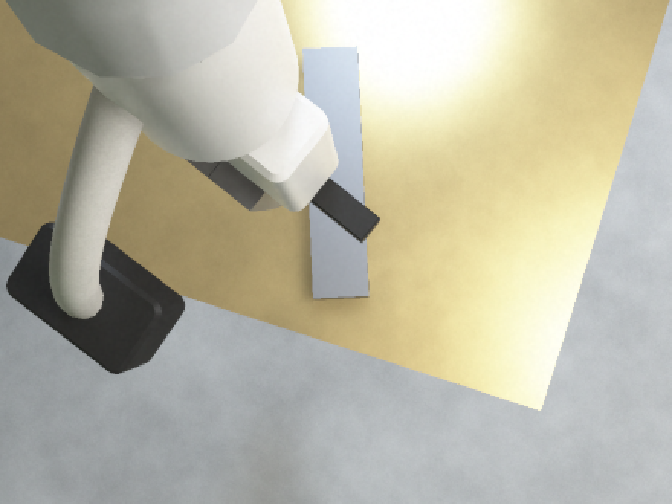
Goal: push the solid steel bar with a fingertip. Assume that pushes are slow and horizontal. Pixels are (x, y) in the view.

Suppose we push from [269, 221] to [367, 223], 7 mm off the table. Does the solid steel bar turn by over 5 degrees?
Yes
